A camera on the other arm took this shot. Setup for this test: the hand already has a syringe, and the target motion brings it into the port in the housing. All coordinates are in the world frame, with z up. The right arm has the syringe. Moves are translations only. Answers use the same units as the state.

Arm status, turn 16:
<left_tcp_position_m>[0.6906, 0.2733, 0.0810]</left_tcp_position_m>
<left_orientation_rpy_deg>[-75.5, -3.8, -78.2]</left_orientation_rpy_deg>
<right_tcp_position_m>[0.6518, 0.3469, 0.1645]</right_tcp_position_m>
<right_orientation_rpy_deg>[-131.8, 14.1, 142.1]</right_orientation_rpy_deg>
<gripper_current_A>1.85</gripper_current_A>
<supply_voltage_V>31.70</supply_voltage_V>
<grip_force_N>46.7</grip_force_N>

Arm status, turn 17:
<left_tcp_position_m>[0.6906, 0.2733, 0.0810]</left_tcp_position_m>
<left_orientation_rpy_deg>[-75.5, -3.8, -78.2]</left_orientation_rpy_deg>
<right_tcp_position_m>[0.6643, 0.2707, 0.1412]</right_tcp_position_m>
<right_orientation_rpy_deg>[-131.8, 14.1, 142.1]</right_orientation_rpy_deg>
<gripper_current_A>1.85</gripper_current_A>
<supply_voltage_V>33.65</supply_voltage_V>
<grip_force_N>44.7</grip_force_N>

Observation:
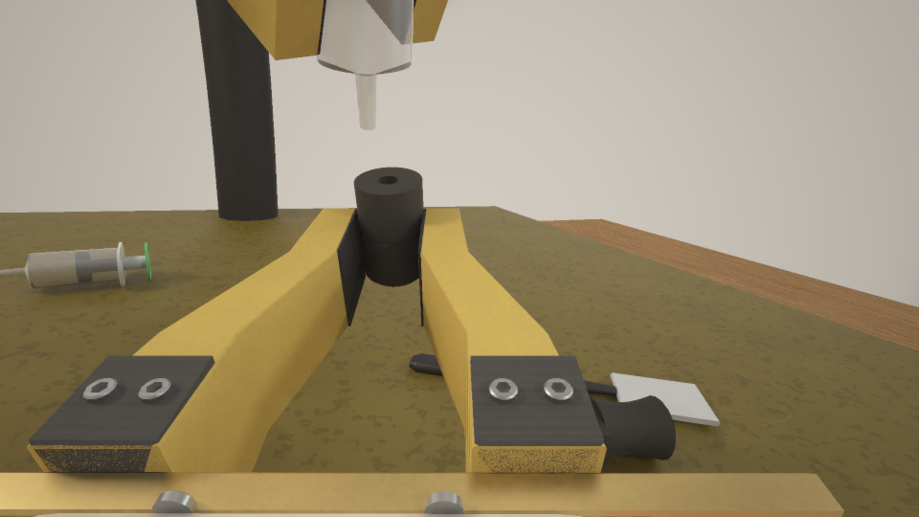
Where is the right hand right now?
[0.6643, 0.2707, 0.1412]
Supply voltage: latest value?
33.65 V
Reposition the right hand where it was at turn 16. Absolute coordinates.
[0.6518, 0.3469, 0.1645]
